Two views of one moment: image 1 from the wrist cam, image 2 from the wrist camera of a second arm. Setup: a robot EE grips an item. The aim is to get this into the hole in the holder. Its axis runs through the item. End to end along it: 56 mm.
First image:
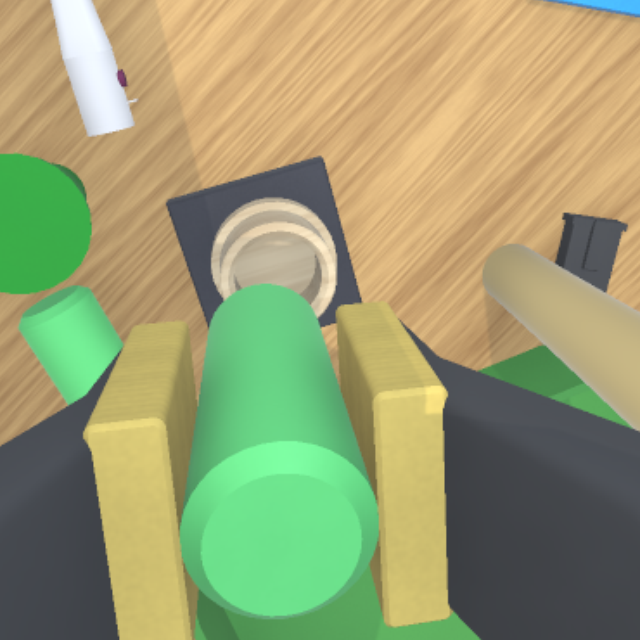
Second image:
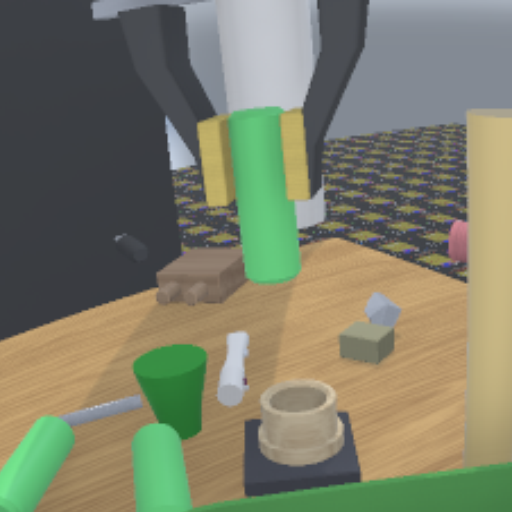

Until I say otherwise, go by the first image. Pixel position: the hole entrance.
[279, 279]

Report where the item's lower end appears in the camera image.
[264, 333]

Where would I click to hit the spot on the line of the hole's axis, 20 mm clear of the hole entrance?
[287, 309]

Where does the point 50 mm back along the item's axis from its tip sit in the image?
[279, 504]

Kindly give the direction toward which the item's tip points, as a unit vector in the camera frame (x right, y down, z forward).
[-0.14, -0.21, 0.97]

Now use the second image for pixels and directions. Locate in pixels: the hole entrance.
[297, 396]

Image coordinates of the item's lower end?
[274, 277]

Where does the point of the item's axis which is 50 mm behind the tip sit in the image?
[258, 129]

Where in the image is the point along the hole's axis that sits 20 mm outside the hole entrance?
[293, 344]

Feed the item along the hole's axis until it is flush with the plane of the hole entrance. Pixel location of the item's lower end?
[284, 389]

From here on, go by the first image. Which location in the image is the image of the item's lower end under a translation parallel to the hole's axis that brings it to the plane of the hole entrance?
[253, 262]

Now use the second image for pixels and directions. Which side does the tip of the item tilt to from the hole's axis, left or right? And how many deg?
Right, 1.1°

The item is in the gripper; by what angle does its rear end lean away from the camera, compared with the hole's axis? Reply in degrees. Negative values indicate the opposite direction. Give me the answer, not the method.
2.8

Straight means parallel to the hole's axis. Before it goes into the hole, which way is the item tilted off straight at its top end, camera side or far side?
Far side

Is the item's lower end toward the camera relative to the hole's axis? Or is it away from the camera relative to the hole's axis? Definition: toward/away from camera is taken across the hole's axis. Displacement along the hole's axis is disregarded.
Away

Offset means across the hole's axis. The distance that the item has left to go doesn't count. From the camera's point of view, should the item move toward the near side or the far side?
Toward the near side.

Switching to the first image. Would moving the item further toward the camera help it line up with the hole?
No

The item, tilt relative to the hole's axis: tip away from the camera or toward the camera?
Away

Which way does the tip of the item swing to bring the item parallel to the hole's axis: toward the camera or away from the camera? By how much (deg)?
Toward, 2.7°
